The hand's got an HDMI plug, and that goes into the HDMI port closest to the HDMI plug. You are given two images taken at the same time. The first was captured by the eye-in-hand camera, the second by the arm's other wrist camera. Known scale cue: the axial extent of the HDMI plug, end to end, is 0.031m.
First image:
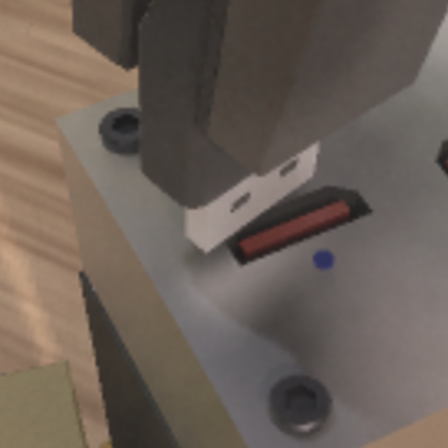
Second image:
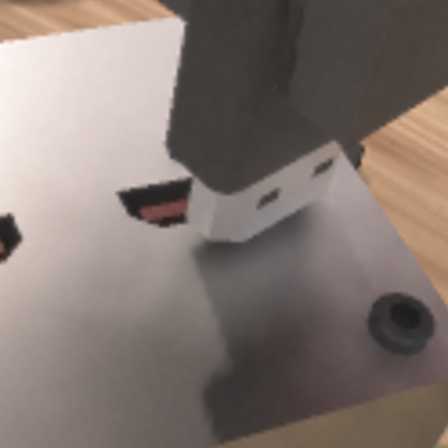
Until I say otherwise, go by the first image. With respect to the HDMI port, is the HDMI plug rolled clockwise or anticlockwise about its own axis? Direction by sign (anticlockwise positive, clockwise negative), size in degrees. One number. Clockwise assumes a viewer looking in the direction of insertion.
16.8
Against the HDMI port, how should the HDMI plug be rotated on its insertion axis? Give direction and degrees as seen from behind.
Clockwise 16.8°
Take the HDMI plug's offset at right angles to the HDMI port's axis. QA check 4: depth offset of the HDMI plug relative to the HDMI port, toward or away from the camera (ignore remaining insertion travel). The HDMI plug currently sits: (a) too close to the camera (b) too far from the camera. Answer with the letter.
b
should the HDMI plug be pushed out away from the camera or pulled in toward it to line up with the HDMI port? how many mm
pulled in toward the camera, 1 mm
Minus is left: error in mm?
-5 mm
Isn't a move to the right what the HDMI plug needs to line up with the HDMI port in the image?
Yes
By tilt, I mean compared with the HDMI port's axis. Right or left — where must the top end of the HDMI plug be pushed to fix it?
It must be pushed to the left.
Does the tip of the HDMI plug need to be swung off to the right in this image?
Yes.
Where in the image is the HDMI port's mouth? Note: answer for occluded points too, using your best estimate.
[295, 220]
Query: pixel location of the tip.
[243, 200]
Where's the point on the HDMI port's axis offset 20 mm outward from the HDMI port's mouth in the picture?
[307, 68]
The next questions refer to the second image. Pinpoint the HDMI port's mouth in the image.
[205, 196]
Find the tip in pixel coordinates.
[266, 201]
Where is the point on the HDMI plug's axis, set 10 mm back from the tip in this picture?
[290, 113]
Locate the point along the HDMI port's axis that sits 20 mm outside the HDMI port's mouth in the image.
[260, 6]
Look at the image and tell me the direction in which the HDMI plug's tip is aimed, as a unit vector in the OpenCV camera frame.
[-0.09, 0.51, 0.86]
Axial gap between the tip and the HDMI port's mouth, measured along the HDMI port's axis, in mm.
2 mm
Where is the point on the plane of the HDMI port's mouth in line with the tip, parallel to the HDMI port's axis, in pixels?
[262, 215]
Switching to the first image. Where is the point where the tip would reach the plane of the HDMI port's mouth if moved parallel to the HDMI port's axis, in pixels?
[243, 211]
